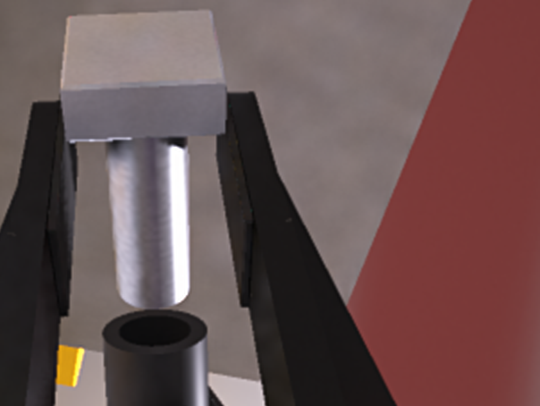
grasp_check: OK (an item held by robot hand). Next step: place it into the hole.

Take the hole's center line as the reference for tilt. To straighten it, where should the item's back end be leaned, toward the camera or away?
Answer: It should be leaned away from the camera.
